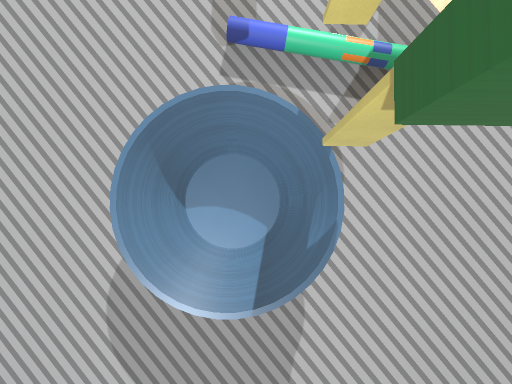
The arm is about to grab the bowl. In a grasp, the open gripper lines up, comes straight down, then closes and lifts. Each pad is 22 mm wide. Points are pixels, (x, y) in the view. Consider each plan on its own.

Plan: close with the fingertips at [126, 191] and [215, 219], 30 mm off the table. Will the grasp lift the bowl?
No

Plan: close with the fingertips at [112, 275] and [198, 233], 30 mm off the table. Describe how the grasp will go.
It swings in the fingers, since they grip too far from its center of mass.

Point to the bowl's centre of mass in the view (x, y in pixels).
[230, 200]
